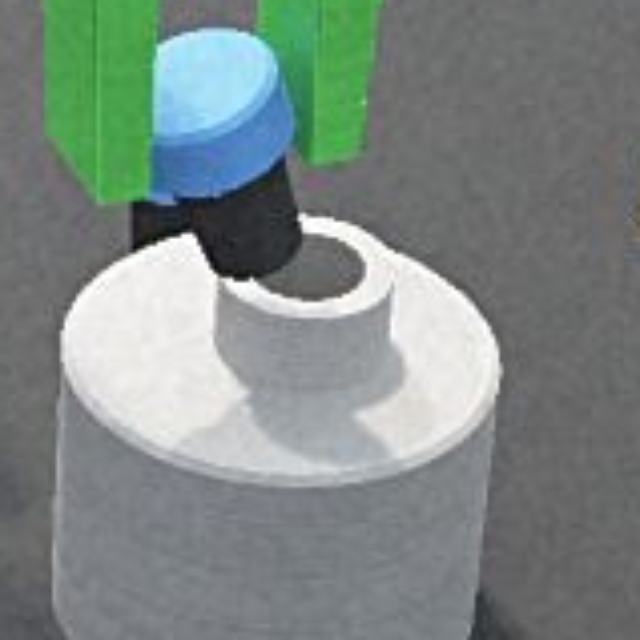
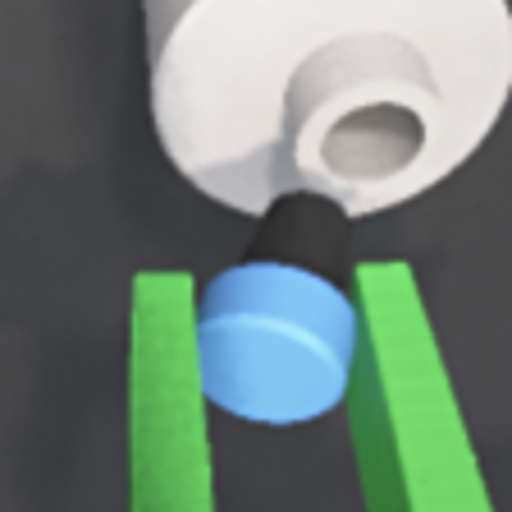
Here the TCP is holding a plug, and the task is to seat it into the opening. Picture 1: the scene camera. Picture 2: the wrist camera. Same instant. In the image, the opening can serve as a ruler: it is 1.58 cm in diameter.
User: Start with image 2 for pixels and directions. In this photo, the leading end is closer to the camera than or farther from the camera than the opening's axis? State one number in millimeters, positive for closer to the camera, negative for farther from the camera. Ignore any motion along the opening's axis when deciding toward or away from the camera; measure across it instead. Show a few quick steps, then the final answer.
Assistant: Image 2: leading end at (308, 223), opening at (373, 143)
Image 1: leading end at (254, 245), opening at (306, 266)
Let g be the gap along the axis, d the offset away from image 2's camera, and s the offset to the right in image 2
s ≈ -11.9 mm
In image 2 it looks 8.1 mm out along the axis: 0.7 g + 0.71 d + 0.03 s = 8.1
In image 1 it looks 2.1 mm out along the axis: 0.82 g - 0.4 d + 0.4 s = 2.1
Solving: g = 9.6 mm, d = 2.5 mm
Answer: -2.5
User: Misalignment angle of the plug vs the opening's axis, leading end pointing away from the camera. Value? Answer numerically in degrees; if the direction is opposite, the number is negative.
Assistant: +7
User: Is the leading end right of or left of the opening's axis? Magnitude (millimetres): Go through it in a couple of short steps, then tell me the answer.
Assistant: Leading end at (308, 223), opening at (373, 143)
Gap along the axis ≈ 9.6 mm
Pushed straight in, it lands at (298, 177)
Its miss has a component of 81.1 px left
Scale that way ≈ 6.81 px/mm
Offset = 81.1 / 6.81 = 11.9 mm
Answer: Left, 11.9 mm
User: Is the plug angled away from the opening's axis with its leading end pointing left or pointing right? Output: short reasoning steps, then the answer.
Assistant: Leading end at (308, 223)
20 mm back along its center line: (276, 327)
If it were straight, that would be at (330, 332)
The difference has a component of 51.7 px left
At about 7.75 px/mm, that's 51.7 / 7.75 = 6.7 mm
Its tail end leans asin(6.7 / 20) = 20° that way, so its leading end points right
Answer: Right
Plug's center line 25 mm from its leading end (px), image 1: (199, 101)
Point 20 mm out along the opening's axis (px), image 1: (316, 136)
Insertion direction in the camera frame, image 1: [-0.02, 0.83, 0.55]
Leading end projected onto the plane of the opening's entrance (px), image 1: (250, 307)
